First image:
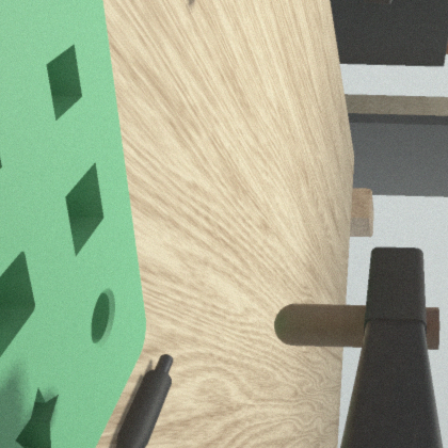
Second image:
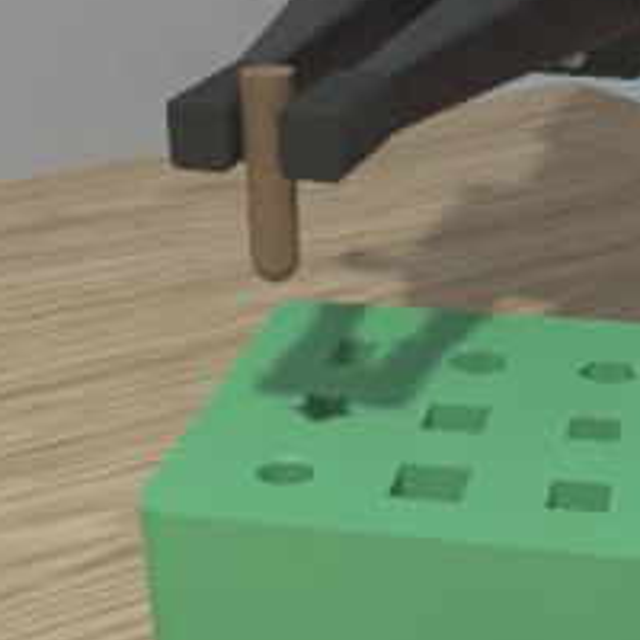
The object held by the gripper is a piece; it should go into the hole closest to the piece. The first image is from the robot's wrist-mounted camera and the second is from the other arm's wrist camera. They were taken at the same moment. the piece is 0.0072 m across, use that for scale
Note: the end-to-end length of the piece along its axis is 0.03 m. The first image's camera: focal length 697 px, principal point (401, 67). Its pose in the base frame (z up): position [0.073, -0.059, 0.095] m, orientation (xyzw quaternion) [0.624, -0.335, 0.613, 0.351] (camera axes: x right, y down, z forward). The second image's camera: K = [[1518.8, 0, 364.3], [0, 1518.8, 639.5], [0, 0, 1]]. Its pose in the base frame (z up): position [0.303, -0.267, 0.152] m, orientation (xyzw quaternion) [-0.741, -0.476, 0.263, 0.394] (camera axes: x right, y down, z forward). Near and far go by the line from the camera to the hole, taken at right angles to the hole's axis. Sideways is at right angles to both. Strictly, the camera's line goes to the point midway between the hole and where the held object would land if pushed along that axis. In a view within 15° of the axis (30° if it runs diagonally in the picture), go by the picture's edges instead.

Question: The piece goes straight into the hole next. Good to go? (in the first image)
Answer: Yes. It's lined up and straight, so slide it straight in.
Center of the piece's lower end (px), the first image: (274, 323)
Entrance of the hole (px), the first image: (103, 317)
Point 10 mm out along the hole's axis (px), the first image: (158, 319)
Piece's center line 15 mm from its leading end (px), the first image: (357, 326)
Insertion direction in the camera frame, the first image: [-1.00, -0.03, 0.00]
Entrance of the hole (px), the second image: (286, 470)
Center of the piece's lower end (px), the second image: (276, 280)
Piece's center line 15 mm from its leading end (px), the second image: (271, 179)
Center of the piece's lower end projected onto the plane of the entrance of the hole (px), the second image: (285, 469)
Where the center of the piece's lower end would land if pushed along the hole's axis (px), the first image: (103, 318)
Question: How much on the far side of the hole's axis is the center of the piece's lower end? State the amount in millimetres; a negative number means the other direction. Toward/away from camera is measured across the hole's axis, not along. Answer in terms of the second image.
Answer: 0.2
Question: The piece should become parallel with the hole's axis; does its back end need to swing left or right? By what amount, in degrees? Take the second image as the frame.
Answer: 0 degrees
